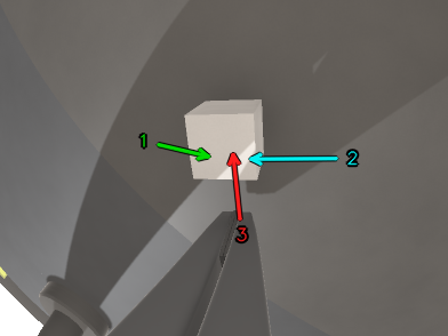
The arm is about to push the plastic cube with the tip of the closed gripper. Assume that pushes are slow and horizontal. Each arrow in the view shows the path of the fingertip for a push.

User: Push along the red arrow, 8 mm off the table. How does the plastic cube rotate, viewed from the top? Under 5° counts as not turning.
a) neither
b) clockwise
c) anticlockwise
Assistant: a
